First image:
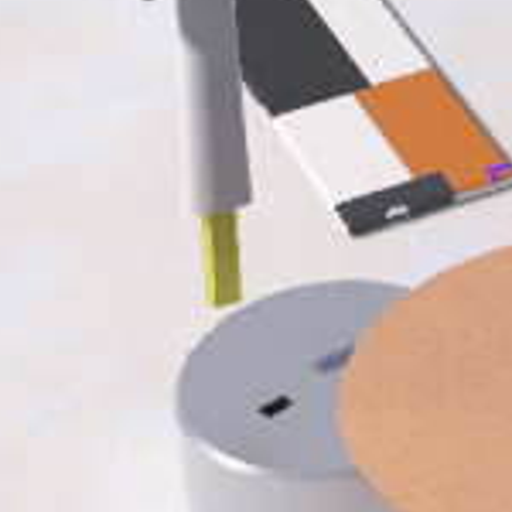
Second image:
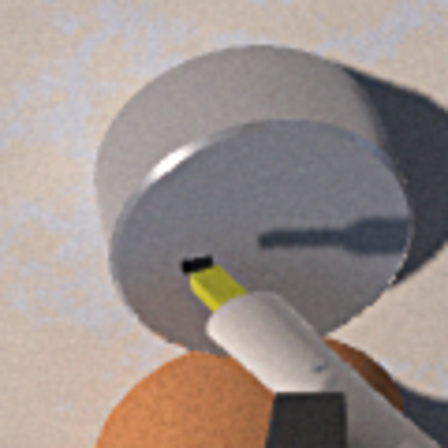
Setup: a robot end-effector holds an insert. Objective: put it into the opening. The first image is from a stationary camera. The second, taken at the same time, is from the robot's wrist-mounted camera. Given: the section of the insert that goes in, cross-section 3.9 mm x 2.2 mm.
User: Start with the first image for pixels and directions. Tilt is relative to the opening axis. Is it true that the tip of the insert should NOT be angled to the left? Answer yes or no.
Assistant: yes
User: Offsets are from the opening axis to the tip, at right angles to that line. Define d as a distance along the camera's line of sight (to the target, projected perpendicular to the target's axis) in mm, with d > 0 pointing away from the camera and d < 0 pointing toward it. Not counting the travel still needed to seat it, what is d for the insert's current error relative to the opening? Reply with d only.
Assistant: 7.3
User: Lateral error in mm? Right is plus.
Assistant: -4.9 mm
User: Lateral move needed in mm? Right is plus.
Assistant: 4.9 mm
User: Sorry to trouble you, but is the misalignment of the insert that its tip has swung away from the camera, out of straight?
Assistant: No
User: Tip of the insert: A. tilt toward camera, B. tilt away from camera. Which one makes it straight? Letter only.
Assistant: B
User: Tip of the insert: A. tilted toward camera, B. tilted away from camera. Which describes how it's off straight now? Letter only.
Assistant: A
